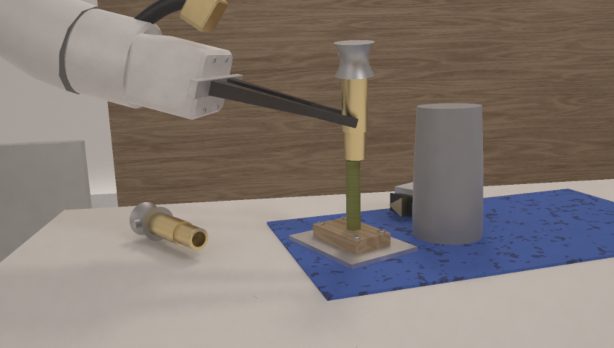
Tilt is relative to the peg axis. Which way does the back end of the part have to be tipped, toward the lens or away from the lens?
Away from the lens
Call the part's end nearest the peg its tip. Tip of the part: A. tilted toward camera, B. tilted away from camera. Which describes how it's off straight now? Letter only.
B
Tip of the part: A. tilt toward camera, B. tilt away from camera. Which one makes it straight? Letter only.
A
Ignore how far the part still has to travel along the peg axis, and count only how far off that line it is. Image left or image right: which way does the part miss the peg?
Image right
